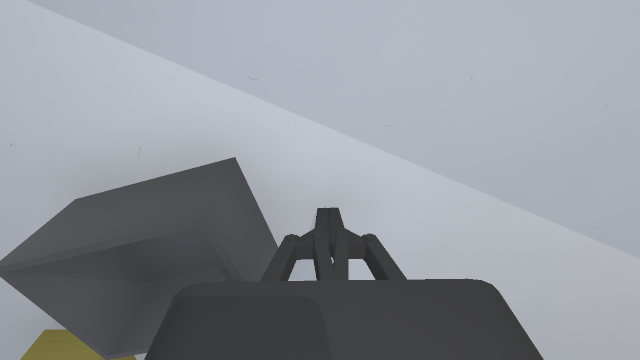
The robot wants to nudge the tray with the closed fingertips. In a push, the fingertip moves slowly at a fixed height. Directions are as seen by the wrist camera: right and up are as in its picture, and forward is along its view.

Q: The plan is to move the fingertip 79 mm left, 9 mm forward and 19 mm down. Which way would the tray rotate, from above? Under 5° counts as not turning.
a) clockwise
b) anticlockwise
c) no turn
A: a
